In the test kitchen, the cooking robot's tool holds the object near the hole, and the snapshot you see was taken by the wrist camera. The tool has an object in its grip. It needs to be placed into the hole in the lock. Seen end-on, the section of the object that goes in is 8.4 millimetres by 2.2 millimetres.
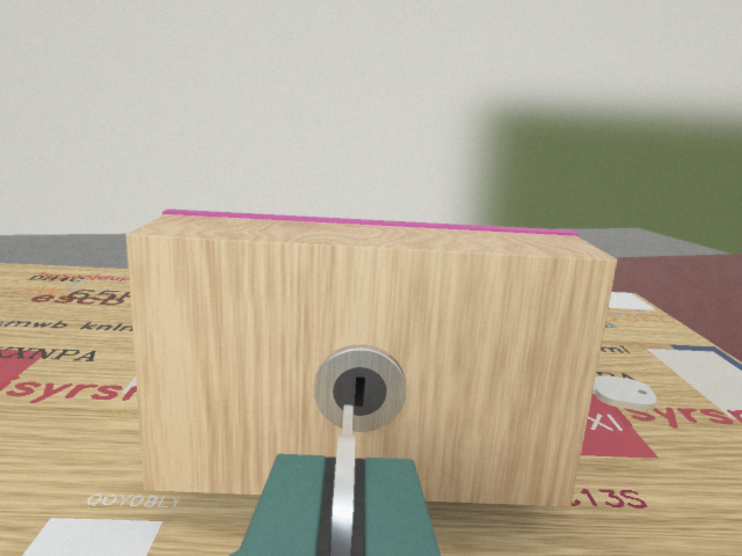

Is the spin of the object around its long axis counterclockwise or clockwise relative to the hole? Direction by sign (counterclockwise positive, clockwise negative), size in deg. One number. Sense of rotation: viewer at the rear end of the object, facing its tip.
0
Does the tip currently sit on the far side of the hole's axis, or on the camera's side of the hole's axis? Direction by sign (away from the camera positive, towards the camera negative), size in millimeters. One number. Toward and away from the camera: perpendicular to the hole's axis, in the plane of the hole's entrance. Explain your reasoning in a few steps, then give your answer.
Tip at (348, 409), hole at (359, 391)
Gap along the axis ≈ 10.3 mm
Pushed straight in, it lands at (349, 389)
Its miss has a component of 1.8 px towards the camera
Scale that way ≈ 3.37 px/mm
Offset = 1.8 / 3.37 = 0.5 mm
Answer: -0.5
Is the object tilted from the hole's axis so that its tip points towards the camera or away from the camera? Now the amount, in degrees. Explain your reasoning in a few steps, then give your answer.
Tip at (348, 409)
30 mm back along its center line: (344, 486)
If it were straight, that would be at (344, 487)
The difference has a component of 0.0 px towards the camera
At about 4.31 px/mm, that's 0.0 / 4.31 = 0.0 mm
Its rear end leans asin(0.0 / 30) = 0° that way
Answer: 0°
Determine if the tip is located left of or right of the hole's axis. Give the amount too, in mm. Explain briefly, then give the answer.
Tip at (348, 409), hole at (359, 391)
Gap along the axis ≈ 10.3 mm
Pushed straight in, it lands at (349, 389)
Its miss has a component of 10.5 px left
Scale that way ≈ 3.75 px/mm
Offset = 10.5 / 3.75 = 2.8 mm
Answer: Left, 2.8 mm
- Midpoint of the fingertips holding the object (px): (343, 508)
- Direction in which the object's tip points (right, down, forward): [-0.01, -0.28, 0.96]
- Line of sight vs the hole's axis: 28°
